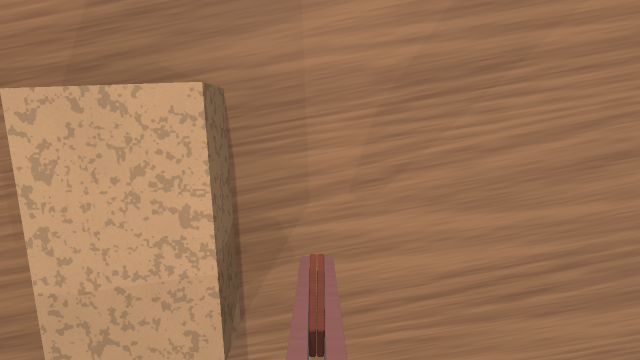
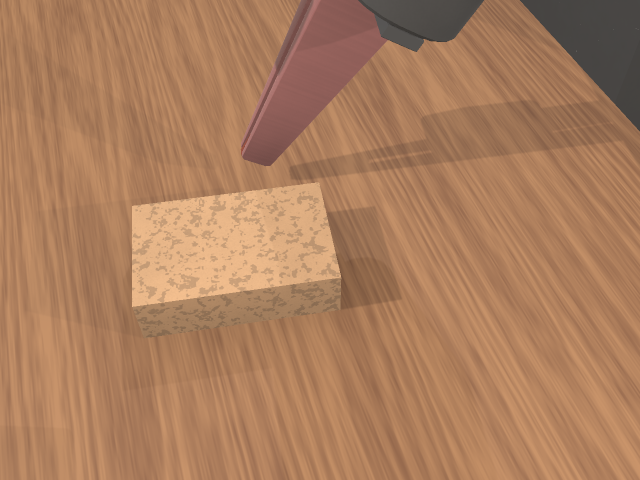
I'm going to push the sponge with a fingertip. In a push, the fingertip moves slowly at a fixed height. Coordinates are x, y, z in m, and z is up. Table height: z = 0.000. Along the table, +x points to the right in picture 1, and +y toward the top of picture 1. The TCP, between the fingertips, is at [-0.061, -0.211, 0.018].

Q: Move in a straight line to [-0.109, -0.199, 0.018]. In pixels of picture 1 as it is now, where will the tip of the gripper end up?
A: [177, 236]

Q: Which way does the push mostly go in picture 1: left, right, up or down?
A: left

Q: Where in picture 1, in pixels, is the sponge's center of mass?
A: [138, 223]

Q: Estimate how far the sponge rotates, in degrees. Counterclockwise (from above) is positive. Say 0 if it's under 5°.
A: 0

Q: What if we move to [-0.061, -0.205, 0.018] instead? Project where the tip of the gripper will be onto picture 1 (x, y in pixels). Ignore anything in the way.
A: [316, 252]

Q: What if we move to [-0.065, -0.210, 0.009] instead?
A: [305, 256]
